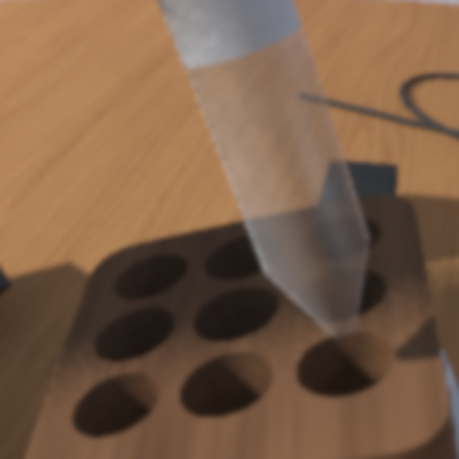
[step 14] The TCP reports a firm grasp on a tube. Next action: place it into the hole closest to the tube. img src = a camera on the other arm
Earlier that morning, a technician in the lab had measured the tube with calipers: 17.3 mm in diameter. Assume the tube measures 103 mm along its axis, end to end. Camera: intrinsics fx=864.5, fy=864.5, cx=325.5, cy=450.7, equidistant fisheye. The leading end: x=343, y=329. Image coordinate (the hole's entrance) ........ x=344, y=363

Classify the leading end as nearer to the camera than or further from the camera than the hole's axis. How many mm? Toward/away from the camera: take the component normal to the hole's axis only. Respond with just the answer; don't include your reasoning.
3.5 mm nearer
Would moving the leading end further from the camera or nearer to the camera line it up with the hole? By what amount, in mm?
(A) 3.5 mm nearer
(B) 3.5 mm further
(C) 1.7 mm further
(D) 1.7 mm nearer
B
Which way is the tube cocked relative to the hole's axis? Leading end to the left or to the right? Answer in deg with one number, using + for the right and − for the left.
4
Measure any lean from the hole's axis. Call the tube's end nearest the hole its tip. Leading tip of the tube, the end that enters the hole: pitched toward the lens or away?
Toward the lens
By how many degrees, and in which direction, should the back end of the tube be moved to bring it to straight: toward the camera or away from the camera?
3°, toward the camera
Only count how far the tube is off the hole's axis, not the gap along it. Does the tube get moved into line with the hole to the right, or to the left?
left
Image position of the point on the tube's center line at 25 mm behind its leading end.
x=297, y=200
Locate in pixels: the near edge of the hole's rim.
x=352, y=394
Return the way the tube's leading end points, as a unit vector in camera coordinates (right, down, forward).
[0.29, 0.71, 0.64]
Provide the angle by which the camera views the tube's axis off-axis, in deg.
57
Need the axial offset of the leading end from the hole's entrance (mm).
9.7
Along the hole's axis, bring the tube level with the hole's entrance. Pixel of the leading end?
x=354, y=373
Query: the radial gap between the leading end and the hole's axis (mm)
3.6
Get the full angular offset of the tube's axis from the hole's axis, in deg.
5
